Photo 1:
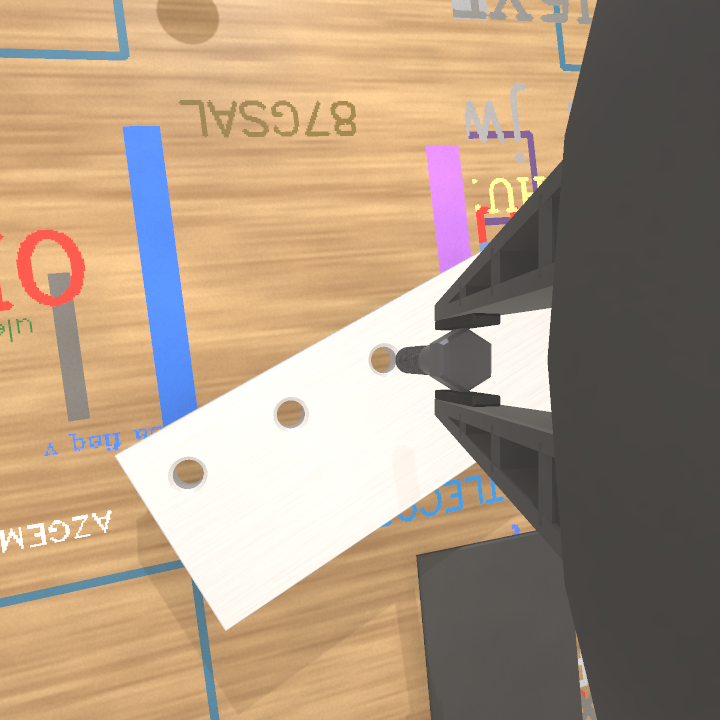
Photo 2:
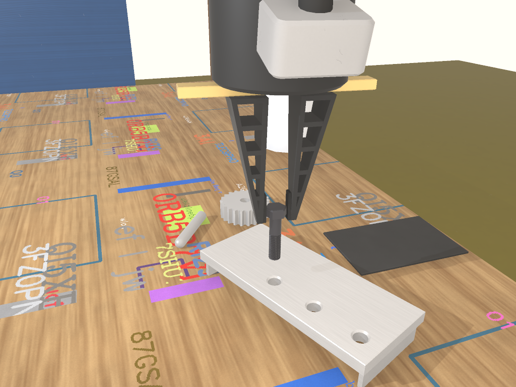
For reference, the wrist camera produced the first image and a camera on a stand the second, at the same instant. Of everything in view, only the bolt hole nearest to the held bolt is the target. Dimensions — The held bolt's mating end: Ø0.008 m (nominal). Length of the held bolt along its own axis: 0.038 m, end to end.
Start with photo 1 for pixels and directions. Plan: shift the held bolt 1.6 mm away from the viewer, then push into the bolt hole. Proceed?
No. That move goes the wrong way. Move the held bolt 1.6 mm toward the viewer. Then slide it straight in.
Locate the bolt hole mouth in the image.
[384, 360]
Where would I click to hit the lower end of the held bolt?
[407, 360]
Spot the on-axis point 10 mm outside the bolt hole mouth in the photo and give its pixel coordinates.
[394, 360]
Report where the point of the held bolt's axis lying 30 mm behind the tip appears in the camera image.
[451, 360]
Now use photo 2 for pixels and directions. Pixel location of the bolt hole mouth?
[274, 280]
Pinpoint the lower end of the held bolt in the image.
[274, 257]
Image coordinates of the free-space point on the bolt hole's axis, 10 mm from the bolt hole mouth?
[274, 268]
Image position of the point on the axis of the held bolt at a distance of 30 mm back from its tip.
[275, 217]
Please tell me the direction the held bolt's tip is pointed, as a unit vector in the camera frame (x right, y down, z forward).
[-0.01, 0.90, 0.43]
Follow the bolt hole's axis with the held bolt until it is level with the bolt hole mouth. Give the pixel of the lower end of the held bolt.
[273, 279]
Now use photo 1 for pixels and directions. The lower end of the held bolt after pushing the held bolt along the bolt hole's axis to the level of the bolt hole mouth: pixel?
[389, 360]
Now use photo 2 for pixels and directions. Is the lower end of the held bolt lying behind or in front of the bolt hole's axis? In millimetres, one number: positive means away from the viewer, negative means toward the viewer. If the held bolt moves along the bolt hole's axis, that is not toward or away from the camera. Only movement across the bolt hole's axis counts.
1.6
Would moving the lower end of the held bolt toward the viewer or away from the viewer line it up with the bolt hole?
Toward
